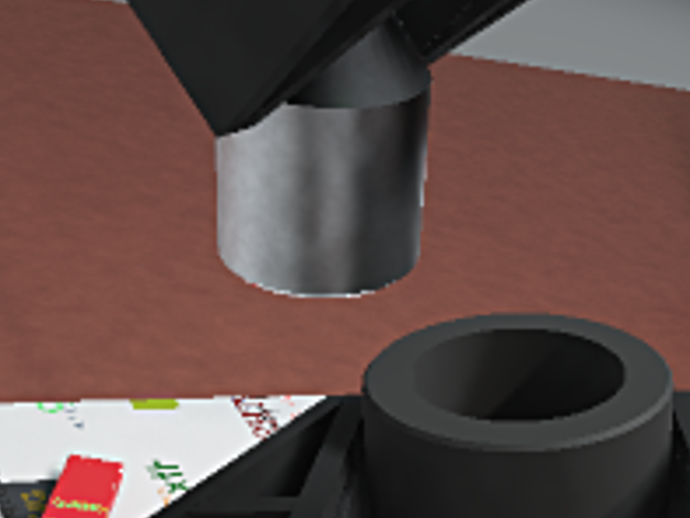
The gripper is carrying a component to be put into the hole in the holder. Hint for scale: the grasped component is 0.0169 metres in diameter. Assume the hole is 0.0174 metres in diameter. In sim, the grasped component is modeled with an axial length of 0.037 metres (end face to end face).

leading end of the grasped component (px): (320, 251)
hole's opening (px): (518, 371)
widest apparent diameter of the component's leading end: 189 px
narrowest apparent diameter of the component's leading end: 87 px
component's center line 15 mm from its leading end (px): (324, 85)
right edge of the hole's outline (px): (624, 366)
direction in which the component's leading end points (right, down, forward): [-0.12, 0.85, 0.52]
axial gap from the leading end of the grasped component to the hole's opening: 6 mm
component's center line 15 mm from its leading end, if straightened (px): (306, 77)
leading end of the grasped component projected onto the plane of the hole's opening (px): (325, 319)

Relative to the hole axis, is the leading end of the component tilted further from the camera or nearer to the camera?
further

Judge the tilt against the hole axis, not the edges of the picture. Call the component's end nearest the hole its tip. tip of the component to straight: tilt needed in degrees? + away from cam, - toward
-7.8°

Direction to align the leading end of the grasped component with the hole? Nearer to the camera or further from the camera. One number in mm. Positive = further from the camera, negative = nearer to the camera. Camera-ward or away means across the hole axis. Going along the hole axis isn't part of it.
-12

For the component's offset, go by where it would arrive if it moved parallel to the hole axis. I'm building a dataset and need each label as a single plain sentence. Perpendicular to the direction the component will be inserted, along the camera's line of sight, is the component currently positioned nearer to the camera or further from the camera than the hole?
It is positioned further from the camera.

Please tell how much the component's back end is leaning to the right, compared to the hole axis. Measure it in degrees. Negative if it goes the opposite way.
5.7

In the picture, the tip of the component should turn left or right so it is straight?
right
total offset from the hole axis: 20 mm
